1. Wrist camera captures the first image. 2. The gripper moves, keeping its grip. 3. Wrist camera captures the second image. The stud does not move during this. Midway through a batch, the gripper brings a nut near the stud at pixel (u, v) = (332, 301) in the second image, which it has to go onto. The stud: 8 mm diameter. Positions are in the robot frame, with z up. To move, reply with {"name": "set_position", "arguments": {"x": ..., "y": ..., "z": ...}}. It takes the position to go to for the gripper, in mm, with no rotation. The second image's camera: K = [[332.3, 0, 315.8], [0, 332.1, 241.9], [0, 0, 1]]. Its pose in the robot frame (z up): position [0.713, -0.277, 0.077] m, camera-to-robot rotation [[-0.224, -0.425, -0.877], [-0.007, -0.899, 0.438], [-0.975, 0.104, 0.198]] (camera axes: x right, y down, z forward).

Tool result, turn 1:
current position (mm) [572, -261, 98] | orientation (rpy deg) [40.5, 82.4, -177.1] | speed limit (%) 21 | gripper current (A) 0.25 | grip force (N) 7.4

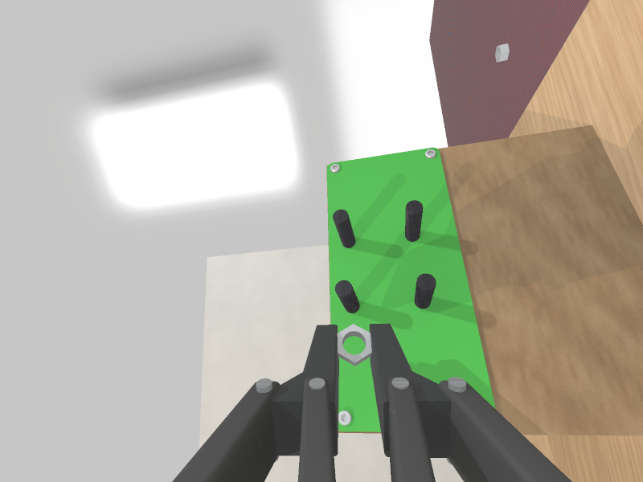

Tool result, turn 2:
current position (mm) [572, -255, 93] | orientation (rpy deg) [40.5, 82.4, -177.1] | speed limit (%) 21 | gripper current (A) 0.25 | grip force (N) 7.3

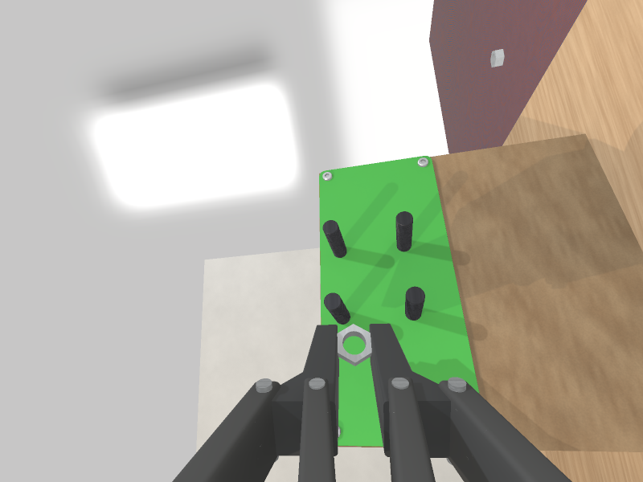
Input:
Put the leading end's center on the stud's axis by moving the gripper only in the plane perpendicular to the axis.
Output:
{"name": "set_position", "arguments": {"x": 572, "y": -235, "z": 102}}
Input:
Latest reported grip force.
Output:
7.3 N
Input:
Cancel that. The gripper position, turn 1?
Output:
[572, -261, 98]
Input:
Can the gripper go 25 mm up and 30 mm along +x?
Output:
{"name": "set_position", "arguments": {"x": 602, "y": -255, "z": 118}}
